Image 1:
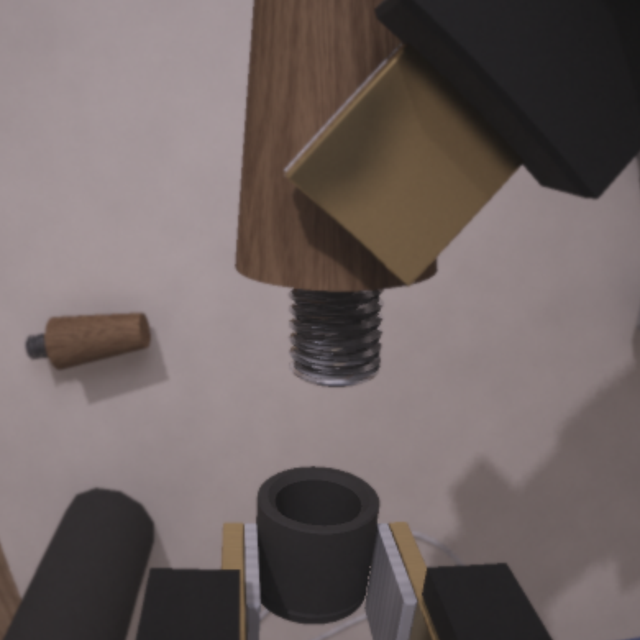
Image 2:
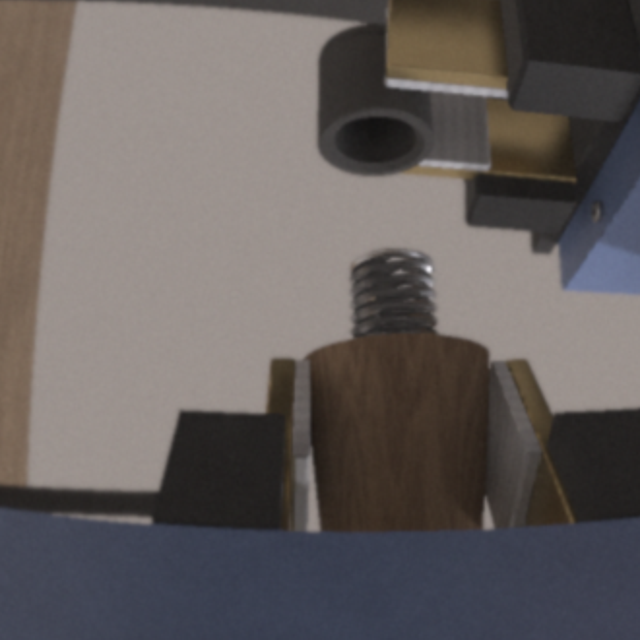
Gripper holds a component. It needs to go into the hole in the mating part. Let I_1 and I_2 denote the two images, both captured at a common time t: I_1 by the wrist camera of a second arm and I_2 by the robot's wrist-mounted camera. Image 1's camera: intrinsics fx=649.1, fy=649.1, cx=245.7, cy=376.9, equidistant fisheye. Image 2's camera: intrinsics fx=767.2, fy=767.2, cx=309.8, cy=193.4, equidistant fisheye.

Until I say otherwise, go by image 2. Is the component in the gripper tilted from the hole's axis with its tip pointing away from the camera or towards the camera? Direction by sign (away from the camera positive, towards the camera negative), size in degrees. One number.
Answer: -3

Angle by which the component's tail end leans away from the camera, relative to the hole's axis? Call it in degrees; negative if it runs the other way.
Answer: 3

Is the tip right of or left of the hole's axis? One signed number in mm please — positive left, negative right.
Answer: -2.2

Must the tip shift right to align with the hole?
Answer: no
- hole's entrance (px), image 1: (318, 496)
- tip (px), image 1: (335, 369)
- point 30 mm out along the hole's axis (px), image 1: (330, 348)
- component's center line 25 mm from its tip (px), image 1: (336, 224)
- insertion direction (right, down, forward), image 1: [-0.02, 0.93, 0.38]
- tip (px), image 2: (391, 264)
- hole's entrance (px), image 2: (375, 145)
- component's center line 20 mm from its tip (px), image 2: (396, 370)
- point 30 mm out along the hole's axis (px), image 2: (380, 281)
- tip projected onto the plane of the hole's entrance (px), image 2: (386, 144)
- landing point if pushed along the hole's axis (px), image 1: (323, 502)

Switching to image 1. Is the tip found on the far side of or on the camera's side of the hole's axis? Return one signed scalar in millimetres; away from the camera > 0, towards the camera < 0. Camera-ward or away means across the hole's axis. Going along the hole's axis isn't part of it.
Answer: -2.0

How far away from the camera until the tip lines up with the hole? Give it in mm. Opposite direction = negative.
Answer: 2.0
